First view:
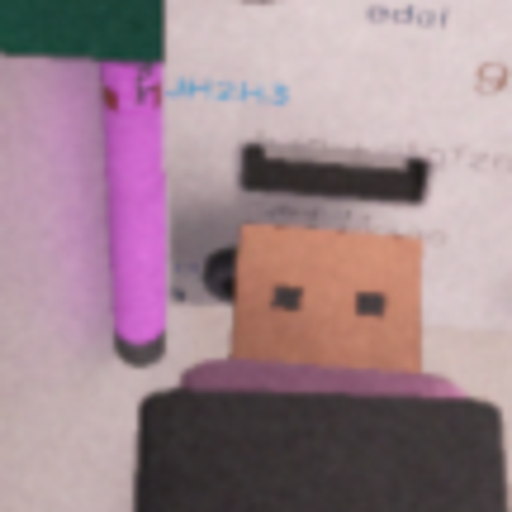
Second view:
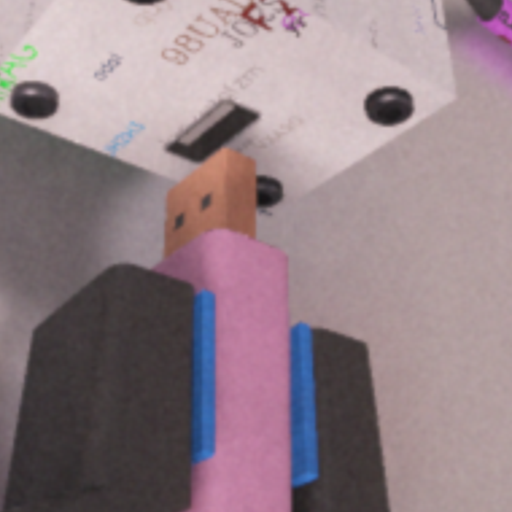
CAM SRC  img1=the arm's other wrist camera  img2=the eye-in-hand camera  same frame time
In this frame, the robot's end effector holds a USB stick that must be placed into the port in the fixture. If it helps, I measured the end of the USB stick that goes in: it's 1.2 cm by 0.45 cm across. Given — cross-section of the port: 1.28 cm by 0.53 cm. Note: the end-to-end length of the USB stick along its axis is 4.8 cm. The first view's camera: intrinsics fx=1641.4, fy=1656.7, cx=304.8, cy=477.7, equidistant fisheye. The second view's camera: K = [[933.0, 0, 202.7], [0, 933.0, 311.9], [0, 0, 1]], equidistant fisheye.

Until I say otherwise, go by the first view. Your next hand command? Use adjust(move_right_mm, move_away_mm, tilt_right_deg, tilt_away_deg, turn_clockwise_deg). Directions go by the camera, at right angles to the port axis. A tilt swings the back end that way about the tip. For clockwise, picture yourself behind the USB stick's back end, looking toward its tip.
adjust(0.0, 0.0, 0, 0, 0)
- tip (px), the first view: (329, 247)
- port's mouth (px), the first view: (334, 174)
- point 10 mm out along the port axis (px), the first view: (327, 296)
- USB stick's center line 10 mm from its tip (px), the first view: (322, 378)
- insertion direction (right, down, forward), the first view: [0.05, -0.89, 0.46]
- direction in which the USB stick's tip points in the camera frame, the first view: [0.05, -0.89, 0.45]
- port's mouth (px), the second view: (211, 132)
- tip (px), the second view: (210, 175)
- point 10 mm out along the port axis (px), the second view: (209, 204)
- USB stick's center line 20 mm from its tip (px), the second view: (206, 335)
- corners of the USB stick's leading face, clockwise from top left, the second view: (165, 191), (225, 145), (257, 159), (196, 203)
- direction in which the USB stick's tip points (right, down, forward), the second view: [0.03, -0.91, 0.42]
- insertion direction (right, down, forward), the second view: [0.03, -0.91, 0.42]
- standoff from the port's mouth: 6.1 mm
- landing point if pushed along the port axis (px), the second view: (211, 132)
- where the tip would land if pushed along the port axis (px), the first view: (334, 174)
